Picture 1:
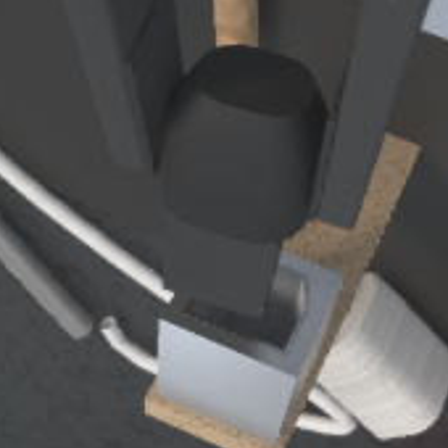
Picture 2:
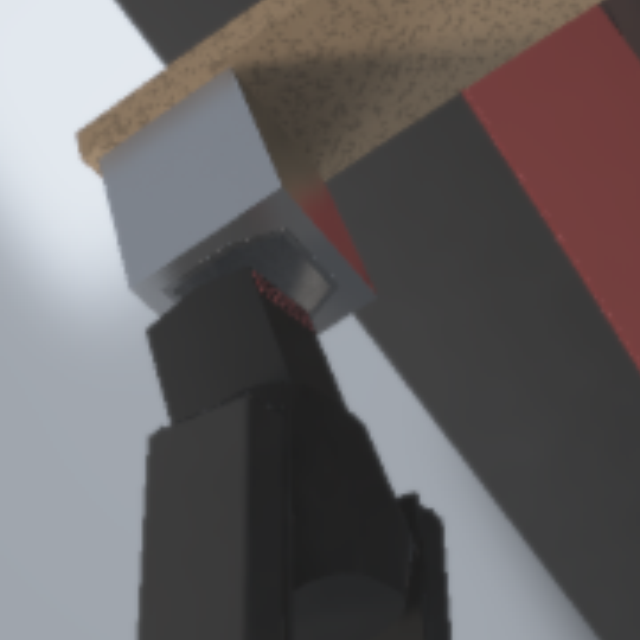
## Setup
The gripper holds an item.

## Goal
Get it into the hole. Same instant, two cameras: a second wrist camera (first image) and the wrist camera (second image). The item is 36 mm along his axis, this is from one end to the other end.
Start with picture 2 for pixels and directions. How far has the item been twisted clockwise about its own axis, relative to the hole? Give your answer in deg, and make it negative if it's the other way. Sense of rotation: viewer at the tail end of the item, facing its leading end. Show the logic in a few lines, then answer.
Across its leading end, its midline runs from (189, 357) to (277, 287)
Matched to the hole, that would run from (185, 354) to (281, 290)
So it's rolled about 7° counterclockwise
=> -7

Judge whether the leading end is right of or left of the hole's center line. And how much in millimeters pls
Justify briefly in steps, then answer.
Leading end at (233, 322), hole at (258, 293)
Gap along the axis ≈ 6.4 mm
Pushed straight in, it lands at (219, 282)
Its miss has a component of 32.9 px left
Scale that way ≈ 9.28 px/mm
Offset = 32.9 / 9.28 = 3.5 mm
=> left, 3.5 mm

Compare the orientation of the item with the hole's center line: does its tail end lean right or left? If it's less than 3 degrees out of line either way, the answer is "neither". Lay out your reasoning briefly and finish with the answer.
Leading end at (233, 322)
30 mm back along its center line: (315, 556)
If it were straight, that would be at (312, 556)
The difference has a component of 2.0 px right
At about 11.51 px/mm, that's 2.0 / 11.51 = 0.2 mm
Its tail end leans asin(0.2 / 30) = 0° that way
=> neither

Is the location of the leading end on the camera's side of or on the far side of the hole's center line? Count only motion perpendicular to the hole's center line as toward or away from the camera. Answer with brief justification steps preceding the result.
Picture 2: leading end at (233, 322), hole at (258, 293)
Picture 1: leading end at (224, 270), hole at (254, 296)
Let g be the gap along the axis, d the offset away from picture 2's camera, and s the offset to the right in picture 2
s ≈ -3.5 mm
In picture 2 it looks 1.9 mm out along the axis: 0.7 g + 0.71 d + 0.01 s = 1.9
In picture 1 it looks 2.7 mm out along the axis: 0.56 g - 0.45 d + 0.69 s = 2.7
Solving: g = 6.3 mm, d = -3.5 mm
=> camera's side
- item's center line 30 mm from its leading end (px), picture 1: (248, 119)
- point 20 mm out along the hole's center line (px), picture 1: (272, 211)
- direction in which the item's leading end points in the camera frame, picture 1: [-0.13, 0.45, 0.88]
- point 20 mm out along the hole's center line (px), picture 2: (308, 428)
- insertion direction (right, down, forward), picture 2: [-0.28, -0.66, 0.70]
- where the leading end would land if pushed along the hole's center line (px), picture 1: (220, 295)
